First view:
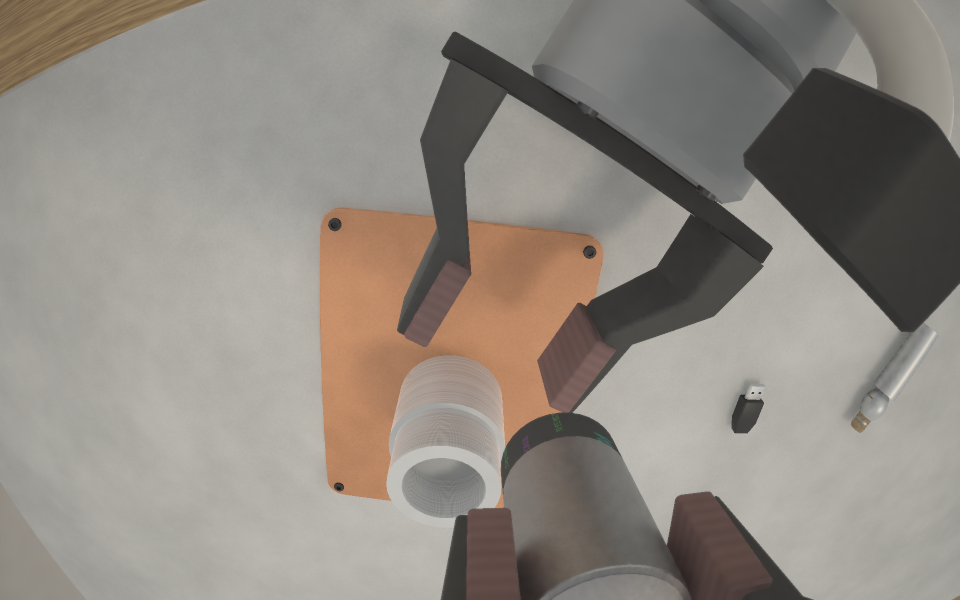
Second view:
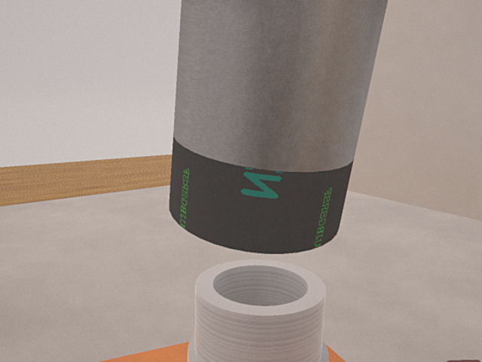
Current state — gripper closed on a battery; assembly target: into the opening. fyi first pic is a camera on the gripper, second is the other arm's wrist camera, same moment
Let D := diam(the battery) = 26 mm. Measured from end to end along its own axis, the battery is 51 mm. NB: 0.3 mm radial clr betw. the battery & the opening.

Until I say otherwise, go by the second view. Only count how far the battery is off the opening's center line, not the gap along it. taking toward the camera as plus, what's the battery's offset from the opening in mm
+49.1 mm
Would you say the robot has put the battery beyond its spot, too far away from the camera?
No
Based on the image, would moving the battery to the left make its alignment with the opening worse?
Yes
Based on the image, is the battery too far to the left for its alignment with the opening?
Yes
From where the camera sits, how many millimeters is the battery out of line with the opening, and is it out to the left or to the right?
1.7 mm, to the left
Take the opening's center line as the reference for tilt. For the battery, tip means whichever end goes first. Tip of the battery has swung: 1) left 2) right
1
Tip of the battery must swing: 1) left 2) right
2
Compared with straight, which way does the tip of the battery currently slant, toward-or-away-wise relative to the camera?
Away from the camera
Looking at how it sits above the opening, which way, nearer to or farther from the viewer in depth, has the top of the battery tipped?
Toward the viewer
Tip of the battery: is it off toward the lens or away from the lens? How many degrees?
Away from the lens, 9°
